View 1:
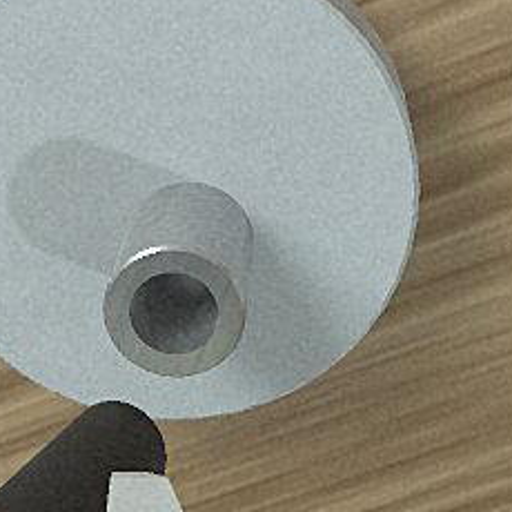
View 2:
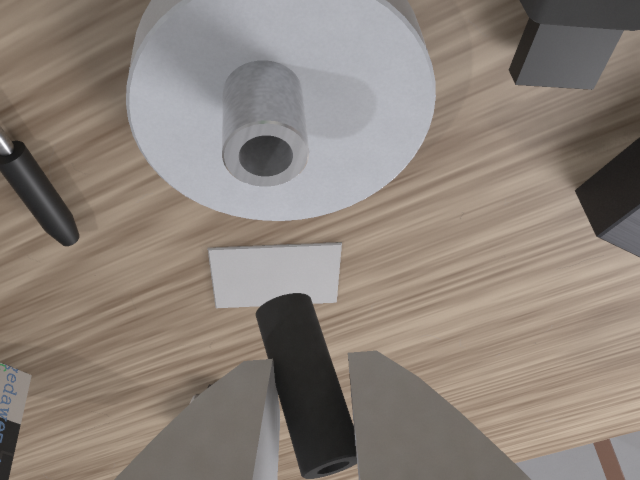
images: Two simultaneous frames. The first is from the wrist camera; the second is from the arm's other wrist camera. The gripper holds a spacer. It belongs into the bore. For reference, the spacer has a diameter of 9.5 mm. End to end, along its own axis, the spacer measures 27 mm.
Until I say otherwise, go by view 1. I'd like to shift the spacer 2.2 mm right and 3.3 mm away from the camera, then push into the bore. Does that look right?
No. Tilt the spacer's back end 14° right and 9° away from the camera, pivoting on its tip. Then make that move, and guide it straight in.
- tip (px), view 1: (116, 453)
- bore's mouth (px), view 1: (174, 313)
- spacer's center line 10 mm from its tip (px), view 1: (73, 499)
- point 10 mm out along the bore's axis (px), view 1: (163, 358)
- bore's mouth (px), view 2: (265, 156)
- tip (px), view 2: (283, 307)
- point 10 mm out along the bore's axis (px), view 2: (267, 193)
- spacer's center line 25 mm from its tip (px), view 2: (329, 457)
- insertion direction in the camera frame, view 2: [-0.08, -0.75, 0.66]
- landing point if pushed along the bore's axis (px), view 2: (275, 169)
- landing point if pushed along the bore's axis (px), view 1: (161, 284)
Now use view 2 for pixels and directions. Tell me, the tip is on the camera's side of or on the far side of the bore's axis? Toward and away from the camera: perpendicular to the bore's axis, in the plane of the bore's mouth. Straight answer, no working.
far side
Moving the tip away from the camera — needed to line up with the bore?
no
